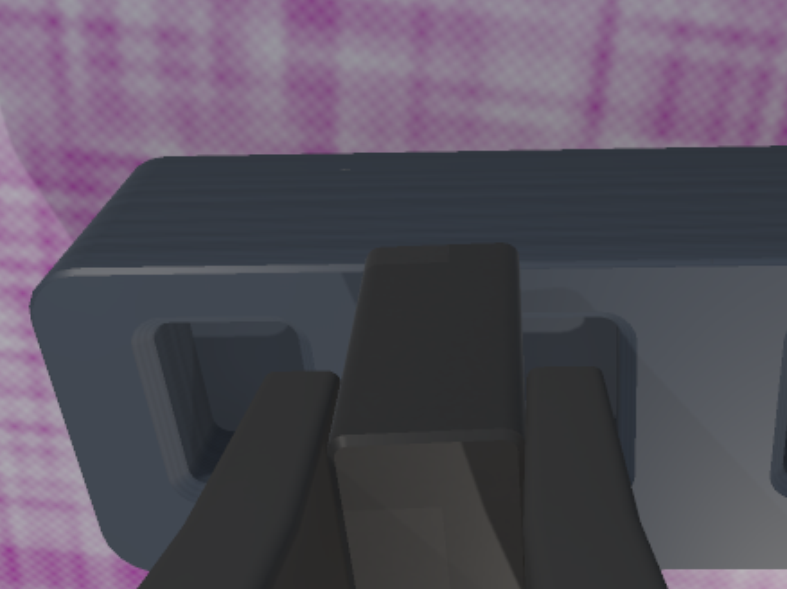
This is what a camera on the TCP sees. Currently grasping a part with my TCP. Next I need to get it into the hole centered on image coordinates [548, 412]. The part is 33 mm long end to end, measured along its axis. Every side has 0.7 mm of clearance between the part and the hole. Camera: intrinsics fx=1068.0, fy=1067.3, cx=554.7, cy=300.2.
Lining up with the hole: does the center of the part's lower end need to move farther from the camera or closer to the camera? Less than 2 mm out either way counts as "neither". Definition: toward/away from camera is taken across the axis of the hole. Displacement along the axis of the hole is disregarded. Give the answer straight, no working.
Farther
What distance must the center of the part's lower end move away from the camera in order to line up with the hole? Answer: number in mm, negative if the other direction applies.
13.7
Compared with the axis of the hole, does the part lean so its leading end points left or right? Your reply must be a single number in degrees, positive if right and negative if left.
-4
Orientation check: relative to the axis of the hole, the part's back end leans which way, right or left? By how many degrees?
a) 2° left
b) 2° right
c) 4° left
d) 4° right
d
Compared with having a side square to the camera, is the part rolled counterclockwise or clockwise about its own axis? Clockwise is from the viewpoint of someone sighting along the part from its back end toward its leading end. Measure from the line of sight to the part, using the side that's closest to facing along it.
Counterclockwise
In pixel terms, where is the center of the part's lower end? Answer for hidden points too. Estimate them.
(449, 335)
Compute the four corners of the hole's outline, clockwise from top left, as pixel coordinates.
(470, 327), (620, 325), (619, 490), (483, 491)
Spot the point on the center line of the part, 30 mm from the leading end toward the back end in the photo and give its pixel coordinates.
(437, 522)
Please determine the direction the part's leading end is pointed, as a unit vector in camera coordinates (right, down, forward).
[-0.05, -0.54, 0.84]
